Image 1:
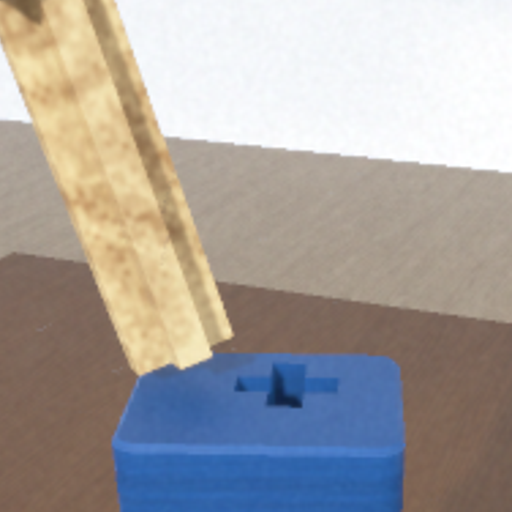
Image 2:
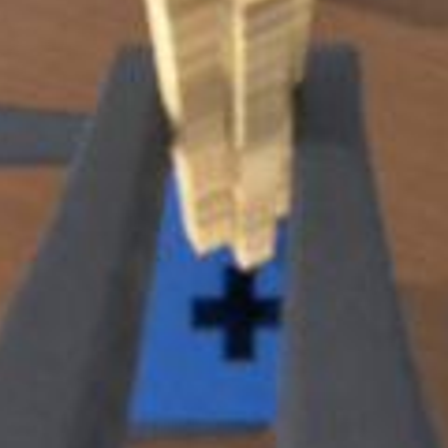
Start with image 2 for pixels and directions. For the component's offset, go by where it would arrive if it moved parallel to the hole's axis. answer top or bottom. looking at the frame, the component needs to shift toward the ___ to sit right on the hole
bottom

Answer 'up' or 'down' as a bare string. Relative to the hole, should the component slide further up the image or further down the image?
down

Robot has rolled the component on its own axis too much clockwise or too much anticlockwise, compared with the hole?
anticlockwise

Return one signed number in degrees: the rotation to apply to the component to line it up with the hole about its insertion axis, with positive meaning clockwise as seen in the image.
26

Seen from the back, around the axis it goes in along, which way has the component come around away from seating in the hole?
Counterclockwise

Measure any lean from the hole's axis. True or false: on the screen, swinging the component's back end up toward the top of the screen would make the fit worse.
True

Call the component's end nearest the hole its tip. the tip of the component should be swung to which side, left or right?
right

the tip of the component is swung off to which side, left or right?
left

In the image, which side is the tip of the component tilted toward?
Left

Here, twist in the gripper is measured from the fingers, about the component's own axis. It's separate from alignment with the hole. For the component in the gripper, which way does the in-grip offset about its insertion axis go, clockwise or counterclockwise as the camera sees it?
counterclockwise

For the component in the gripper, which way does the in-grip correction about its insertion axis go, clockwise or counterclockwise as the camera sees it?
clockwise

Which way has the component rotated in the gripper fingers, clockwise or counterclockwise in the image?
Counterclockwise
